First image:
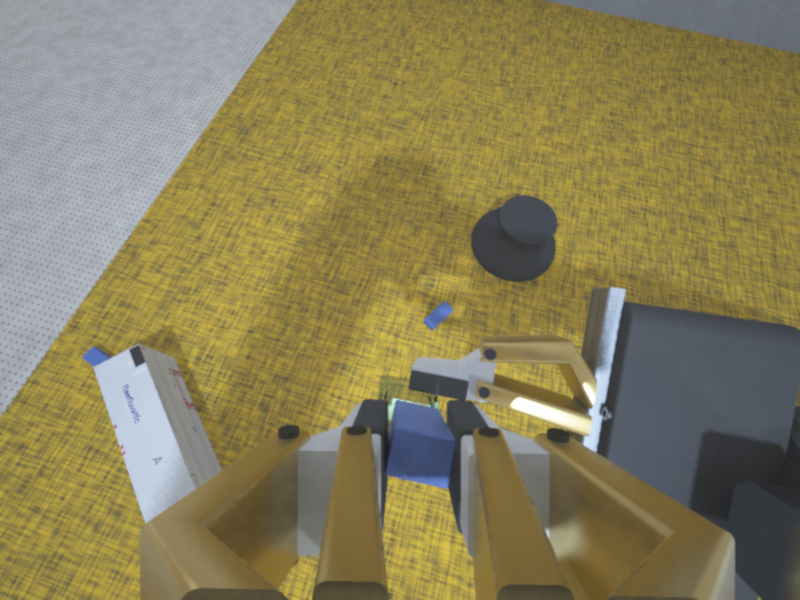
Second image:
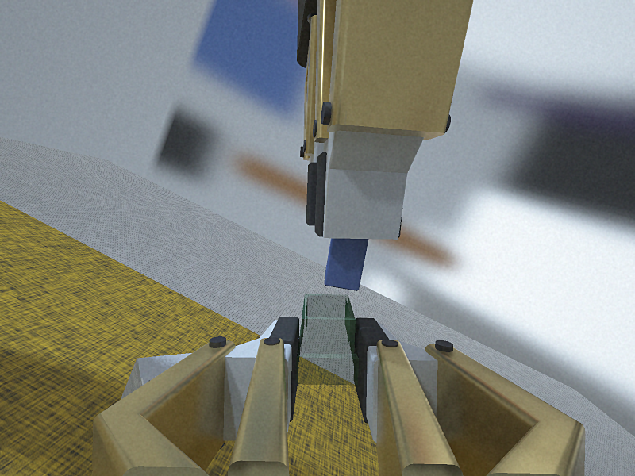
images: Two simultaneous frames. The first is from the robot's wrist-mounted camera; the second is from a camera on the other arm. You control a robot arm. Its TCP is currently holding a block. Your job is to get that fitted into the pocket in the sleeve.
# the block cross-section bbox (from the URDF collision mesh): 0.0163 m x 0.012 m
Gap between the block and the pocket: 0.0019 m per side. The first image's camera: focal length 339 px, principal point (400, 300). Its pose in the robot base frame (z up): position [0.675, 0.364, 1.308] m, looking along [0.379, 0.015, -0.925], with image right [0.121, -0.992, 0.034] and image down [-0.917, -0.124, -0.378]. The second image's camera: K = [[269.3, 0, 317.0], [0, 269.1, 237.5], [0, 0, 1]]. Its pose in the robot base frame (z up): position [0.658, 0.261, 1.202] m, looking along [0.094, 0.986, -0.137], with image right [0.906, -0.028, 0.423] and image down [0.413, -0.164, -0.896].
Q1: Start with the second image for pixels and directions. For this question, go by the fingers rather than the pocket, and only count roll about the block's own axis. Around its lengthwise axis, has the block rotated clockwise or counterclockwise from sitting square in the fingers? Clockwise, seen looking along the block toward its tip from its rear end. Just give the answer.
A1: Clockwise
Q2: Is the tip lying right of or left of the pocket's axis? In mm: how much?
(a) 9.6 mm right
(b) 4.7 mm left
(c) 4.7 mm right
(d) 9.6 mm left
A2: c
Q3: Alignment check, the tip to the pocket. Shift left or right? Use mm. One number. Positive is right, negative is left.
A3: -4.7
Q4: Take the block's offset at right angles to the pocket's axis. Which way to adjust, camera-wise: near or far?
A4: Far.
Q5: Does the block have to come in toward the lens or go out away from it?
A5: out
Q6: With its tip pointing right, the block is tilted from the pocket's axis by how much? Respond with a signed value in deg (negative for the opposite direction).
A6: -8
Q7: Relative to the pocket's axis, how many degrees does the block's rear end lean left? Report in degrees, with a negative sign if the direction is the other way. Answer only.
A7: -8
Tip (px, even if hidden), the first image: (414, 420)
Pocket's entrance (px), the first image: (406, 420)
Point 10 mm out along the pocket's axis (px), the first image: (406, 431)
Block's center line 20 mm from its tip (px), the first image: (416, 436)
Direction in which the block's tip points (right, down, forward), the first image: [0.00, 0.11, 0.99]
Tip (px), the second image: (340, 281)
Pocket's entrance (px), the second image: (327, 305)
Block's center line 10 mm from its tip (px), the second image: (345, 254)
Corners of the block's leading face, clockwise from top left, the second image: (326, 272), (354, 277), (357, 291), (325, 285)
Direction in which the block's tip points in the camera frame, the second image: [-0.16, 0.97, 0.16]
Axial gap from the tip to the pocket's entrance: 10.5 mm
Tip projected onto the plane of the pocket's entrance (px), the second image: (339, 308)
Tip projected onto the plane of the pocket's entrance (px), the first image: (413, 410)
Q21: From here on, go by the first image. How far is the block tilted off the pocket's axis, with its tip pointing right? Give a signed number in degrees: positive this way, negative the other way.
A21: -1
